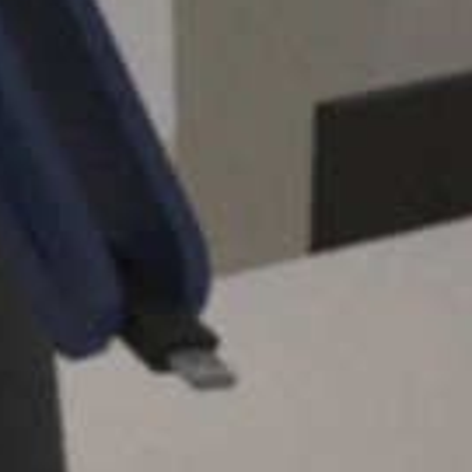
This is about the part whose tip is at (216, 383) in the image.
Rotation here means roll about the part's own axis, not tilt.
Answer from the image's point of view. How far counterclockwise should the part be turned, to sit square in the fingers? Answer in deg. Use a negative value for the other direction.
+16
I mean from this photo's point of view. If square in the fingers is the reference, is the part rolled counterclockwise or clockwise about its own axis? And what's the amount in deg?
Clockwise, 16°
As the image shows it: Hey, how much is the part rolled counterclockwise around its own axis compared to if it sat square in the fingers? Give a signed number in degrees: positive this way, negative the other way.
-16
